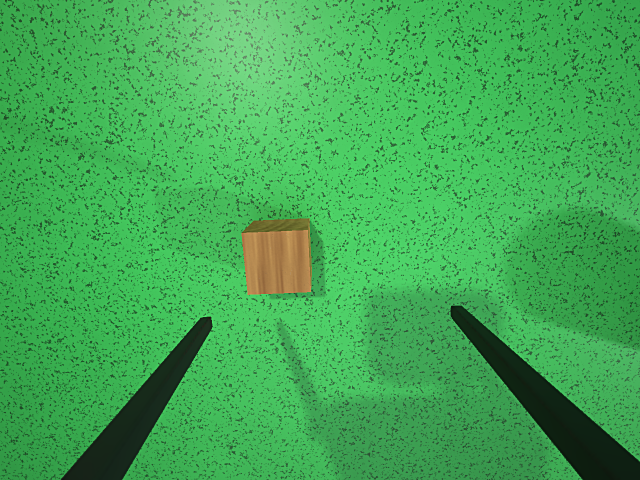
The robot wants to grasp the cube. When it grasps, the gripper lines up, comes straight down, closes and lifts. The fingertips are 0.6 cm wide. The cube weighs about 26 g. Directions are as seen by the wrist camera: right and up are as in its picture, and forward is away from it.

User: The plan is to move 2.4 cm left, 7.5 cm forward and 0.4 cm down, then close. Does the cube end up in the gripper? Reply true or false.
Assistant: false

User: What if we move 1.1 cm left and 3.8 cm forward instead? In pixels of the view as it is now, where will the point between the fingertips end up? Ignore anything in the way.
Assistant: [308, 299]

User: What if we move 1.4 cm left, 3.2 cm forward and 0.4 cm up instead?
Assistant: [300, 294]
